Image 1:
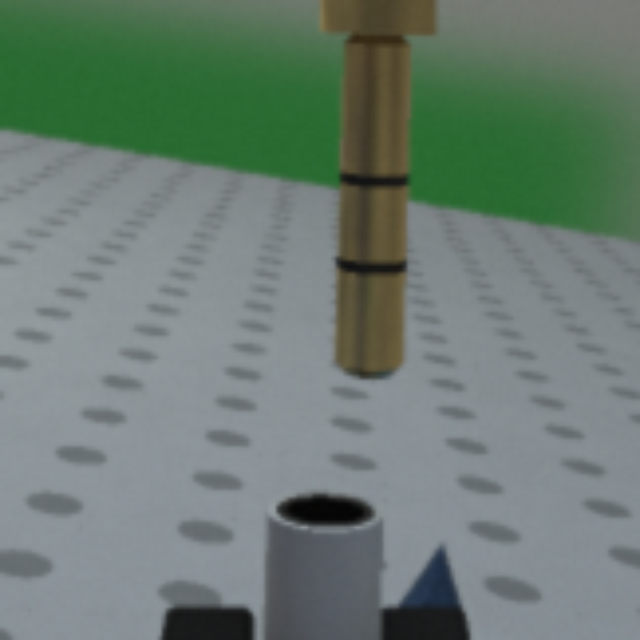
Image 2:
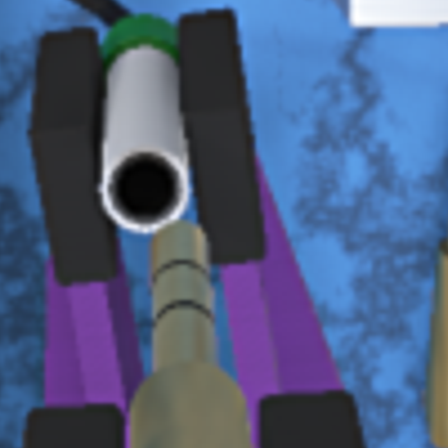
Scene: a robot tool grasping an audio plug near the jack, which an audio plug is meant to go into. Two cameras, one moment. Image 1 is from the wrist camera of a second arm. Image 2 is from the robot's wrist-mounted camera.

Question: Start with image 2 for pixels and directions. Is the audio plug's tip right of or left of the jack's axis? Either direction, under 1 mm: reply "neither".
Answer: Right
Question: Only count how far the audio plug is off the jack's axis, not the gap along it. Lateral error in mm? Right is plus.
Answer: 4 mm
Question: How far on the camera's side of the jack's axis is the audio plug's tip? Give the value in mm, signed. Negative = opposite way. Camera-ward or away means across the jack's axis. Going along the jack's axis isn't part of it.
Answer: -1
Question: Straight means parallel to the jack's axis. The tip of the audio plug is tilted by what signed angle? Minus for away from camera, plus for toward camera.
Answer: +2°
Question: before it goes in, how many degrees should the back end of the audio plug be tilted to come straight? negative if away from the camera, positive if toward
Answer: +2°
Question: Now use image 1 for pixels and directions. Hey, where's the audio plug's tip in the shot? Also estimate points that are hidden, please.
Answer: (368, 372)
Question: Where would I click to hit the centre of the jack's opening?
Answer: (325, 511)
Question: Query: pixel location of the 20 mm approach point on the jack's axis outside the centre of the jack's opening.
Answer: (332, 274)
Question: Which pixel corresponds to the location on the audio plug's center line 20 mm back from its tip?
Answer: (374, 143)
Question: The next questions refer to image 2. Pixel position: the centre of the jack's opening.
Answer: (145, 188)
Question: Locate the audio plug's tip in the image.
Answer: (178, 243)
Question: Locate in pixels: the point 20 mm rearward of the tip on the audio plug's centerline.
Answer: (185, 351)
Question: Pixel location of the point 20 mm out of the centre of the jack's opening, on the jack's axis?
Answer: (146, 276)
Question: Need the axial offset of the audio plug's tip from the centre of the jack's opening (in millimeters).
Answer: 12
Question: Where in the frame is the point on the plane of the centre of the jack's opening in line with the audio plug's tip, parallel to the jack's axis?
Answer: (176, 192)
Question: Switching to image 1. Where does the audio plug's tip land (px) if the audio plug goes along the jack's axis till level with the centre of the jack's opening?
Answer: (365, 516)
